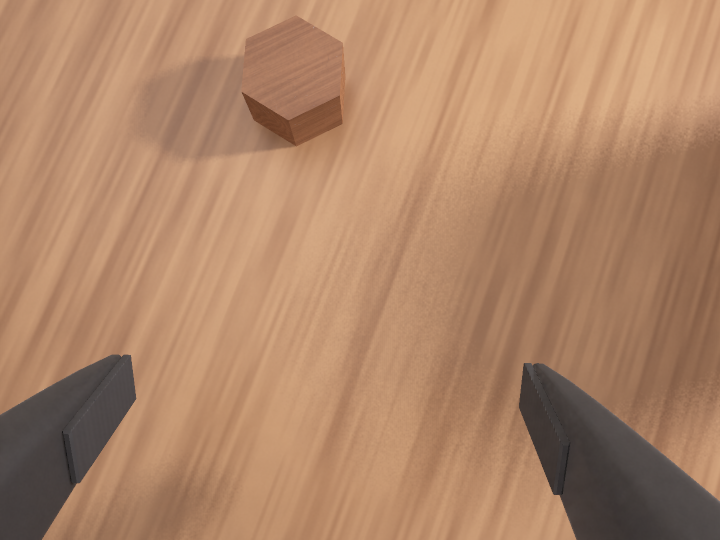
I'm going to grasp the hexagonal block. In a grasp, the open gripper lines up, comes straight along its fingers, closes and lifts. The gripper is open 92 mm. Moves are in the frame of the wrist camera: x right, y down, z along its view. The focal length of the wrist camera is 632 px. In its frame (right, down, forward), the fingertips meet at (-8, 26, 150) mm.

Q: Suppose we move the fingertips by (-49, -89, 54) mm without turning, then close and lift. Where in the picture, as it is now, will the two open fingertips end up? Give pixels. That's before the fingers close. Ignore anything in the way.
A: (43, 72) and (326, 76)

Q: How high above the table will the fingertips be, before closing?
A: 15 mm

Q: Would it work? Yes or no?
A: No

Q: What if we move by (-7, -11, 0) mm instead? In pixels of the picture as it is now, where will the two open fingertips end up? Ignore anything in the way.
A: (105, 329) and (491, 337)

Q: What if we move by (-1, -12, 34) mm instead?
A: (171, 315) and (487, 321)

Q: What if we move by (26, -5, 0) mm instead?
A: (242, 354) and (630, 362)

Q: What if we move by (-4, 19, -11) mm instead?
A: (97, 472) and (515, 482)

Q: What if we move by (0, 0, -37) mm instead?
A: (61, 411) and (573, 422)

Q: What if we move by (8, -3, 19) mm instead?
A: (188, 352) and (531, 359)

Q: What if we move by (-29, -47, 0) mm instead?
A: (14, 181) and (399, 187)
